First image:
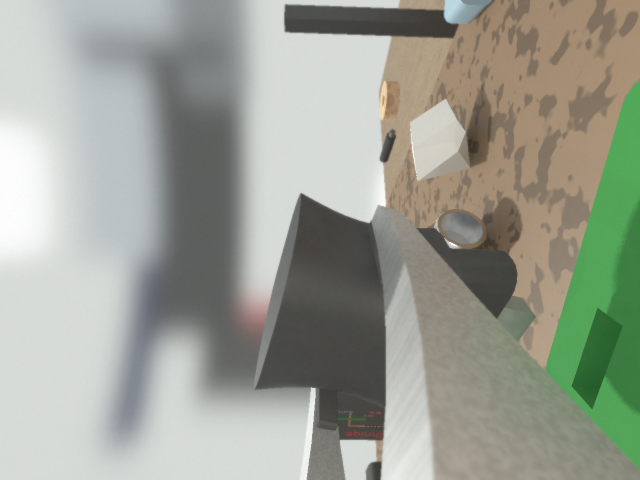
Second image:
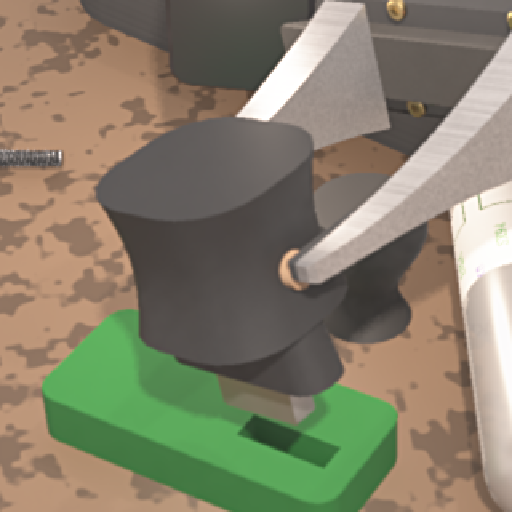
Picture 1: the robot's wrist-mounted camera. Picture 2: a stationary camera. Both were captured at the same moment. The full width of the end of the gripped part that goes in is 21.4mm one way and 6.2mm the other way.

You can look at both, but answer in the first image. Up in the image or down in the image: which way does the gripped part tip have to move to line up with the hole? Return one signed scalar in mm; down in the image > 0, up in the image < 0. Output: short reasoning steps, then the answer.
Tip at (508, 338), hole at (594, 358)
Gap along the axis ≈ 16.6 mm
Pushed straight in, it lands at (573, 340)
Its miss has a component of 18.6 px up in the image
Scale that way ≈ 4.35 px/mm
Offset = 18.6 / 4.35 = 4.3 mm
So: 4.3

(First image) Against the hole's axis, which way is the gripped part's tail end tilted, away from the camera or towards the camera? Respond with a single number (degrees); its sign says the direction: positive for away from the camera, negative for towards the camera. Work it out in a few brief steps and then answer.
If it were straight, the gripped part would be seen about 63° from end-on
It's seen about 54° from end-on
Its tail end leans 63 - 54 = 9° towards the camera, so its tip points away from the camera
So: -9

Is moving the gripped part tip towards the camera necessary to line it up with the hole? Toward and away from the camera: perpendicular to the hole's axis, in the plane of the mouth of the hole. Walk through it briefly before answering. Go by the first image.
The first image: tip at (508, 338), hole at (594, 358)
The second image: tip at (269, 407), hole at (288, 441)
Let g be the gap along the axis, d the offset away from the first image's camera, and s the offset downward in the first image
s ≈ -4.3 mm
In the first image it looks 17.1 mm out along the axis: 0.81 g + 0.59 d + 0.01 s = 17.1
In the second image it looks 7.4 mm out along the axis: 0.73 g - 0.69 d + 0.05 s = 7.4
Solving: g = 16.5 mm, d = 6.4 mm
So: yes

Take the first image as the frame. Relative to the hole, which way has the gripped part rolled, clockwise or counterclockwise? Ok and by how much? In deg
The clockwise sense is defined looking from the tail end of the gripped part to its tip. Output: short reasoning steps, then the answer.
Across its tip, its midline runs from (488, 366) to (530, 308)
Matched to the hole, that would run from (491, 370) to (526, 304)
So it's rolled about 9° clockwise
So: clockwise, 9°

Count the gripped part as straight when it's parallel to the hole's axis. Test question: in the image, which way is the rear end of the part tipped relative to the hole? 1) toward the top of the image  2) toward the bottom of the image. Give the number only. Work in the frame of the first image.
1

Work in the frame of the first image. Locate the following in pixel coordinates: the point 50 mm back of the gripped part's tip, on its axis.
(316, 295)

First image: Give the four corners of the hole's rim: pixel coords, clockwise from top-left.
(597, 307), (622, 326), (592, 409), (571, 386)

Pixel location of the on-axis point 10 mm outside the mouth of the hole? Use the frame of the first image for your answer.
(552, 358)

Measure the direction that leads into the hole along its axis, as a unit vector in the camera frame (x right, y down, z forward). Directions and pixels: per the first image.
[1.00, 0.02, 0.02]

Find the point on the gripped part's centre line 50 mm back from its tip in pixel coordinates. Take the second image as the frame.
(214, 206)

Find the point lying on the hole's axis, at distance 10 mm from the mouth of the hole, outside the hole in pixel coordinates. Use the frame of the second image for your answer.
(287, 408)

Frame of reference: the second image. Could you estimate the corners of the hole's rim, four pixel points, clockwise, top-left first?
(254, 414), (341, 447), (324, 468), (236, 434)

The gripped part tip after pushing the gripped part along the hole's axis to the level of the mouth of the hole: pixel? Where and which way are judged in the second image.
(272, 462)
